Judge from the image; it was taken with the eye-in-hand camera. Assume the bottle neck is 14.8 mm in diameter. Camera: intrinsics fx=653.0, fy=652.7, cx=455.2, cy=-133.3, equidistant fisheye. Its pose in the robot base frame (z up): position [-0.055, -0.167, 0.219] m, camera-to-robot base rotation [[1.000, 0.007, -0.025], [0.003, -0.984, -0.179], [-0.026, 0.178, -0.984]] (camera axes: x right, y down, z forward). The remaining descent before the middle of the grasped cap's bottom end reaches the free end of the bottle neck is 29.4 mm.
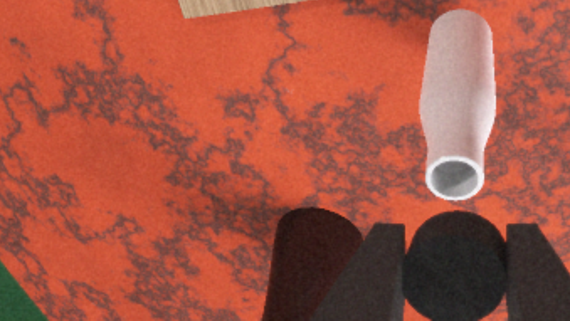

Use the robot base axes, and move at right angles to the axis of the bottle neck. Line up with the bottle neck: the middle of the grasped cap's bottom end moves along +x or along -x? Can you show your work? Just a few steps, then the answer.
Move right ≈ -1.6 mm, along [1.00, -0.03, 0.00]
Move to the far side ≈ 2.1 mm, along [-0.03, -1.00, 0.00]
x: -1.6 × 1.0 + 2.1 × -0.03 = -1.7 mm
Answer: -x

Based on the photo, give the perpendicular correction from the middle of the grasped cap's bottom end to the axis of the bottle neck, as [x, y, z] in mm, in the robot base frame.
[-1.6, -2.0, 0.0]

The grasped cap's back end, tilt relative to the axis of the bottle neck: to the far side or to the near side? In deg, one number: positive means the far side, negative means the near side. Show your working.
Leading end at (458, 252)
10 mm back along its center line: (454, 272)
If it were straight, that would be at (457, 285)
The difference has a component of 11.3 px to the near side
At about 3.27 px/mm, that's 11.3 / 3.27 = 3.5 mm
Its back end leans asin(3.5 / 10) = 20° that way, so its leading end points to the far side
Answer: -20

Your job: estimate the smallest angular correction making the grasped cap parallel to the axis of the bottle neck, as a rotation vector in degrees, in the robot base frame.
[20, 3, 0]

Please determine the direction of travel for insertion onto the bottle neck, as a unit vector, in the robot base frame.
[0.00, 0.00, -1.00]

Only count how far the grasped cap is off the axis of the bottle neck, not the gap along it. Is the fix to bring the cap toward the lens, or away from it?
Away from the lens, 2.1 mm.

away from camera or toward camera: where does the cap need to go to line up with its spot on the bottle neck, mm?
away from camera, 2.1 mm
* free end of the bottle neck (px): (454, 179)
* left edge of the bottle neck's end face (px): (424, 177)
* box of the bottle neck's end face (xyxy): [425, 156, 483, 201]
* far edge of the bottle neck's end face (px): (453, 201)
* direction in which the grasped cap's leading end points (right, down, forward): [0.07, 0.17, 0.98]
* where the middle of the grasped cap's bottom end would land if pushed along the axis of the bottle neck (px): (461, 173)
